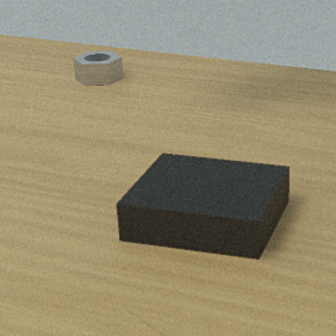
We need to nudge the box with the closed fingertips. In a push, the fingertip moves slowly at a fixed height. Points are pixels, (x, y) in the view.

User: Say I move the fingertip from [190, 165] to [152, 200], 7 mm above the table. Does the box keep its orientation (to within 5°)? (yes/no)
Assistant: no
